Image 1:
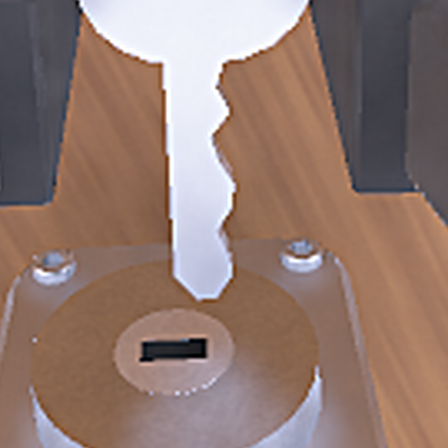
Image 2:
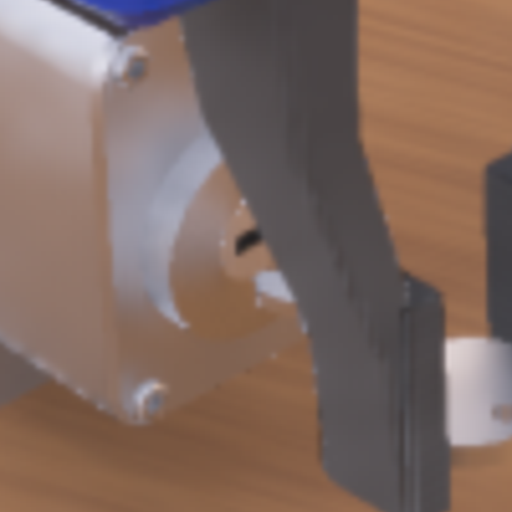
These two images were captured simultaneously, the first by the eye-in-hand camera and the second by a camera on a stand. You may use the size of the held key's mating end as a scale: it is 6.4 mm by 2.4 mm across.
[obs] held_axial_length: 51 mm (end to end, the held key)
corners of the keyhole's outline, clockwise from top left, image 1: (140, 341), (207, 338), (208, 358), (140, 361)
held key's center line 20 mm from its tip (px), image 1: (200, 129)
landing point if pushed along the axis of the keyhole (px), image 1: (208, 329)
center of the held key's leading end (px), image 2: (260, 281)
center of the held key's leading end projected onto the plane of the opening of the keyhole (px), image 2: (235, 265)
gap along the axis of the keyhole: 4.9 mm
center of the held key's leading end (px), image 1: (206, 291)

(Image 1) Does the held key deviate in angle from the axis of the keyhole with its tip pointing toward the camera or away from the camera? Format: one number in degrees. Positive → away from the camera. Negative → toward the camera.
4

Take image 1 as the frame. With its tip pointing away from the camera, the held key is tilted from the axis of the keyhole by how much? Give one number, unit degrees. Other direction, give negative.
4
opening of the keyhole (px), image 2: (256, 236)
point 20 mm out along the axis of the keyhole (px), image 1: (161, 182)
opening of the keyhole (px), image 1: (174, 350)

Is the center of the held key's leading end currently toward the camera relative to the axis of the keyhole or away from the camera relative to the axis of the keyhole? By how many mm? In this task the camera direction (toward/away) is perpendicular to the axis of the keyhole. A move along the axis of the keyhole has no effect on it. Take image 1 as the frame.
2.7 mm away

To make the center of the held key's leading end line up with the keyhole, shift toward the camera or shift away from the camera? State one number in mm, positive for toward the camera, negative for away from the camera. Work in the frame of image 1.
2.7

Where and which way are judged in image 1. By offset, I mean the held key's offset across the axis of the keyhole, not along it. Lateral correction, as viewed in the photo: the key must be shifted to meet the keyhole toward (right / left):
Left

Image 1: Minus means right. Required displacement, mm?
3.8 mm
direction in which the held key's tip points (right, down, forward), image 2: [-0.69, -0.46, 0.56]
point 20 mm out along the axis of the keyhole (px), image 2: (361, 301)
